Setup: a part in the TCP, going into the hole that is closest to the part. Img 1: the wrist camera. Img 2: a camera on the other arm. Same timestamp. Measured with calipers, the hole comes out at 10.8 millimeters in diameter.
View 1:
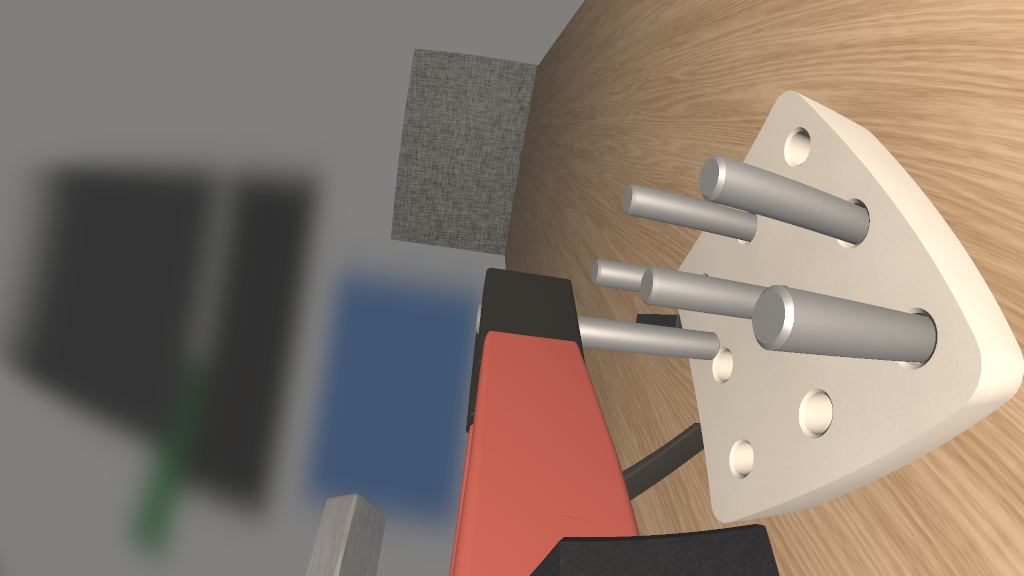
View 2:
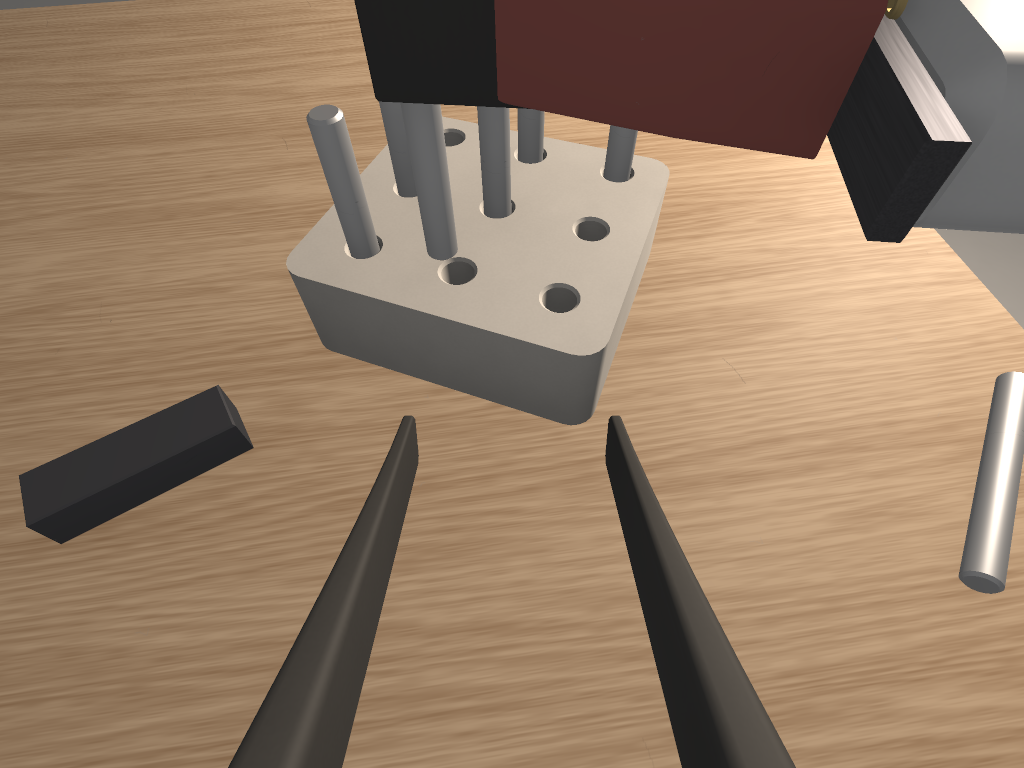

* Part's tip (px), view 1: (713, 346)
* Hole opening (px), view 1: (722, 365)
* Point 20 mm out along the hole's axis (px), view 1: (673, 361)
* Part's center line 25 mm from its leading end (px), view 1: (650, 339)
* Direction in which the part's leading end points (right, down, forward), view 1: [0.99, 0.14, 0.08]
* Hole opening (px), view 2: (457, 270)
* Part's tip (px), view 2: (442, 251)
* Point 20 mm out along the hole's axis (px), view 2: (451, 219)
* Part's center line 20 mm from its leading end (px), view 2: (434, 198)
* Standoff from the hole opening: 4 mm
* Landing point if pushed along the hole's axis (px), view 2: (444, 261)
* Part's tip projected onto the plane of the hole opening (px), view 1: (722, 347)
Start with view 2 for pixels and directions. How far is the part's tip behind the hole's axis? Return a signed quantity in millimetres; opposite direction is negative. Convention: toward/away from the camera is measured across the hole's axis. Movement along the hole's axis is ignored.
5
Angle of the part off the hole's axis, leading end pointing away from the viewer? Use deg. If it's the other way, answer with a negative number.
0
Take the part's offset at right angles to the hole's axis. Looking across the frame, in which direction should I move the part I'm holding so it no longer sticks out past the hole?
To the right.
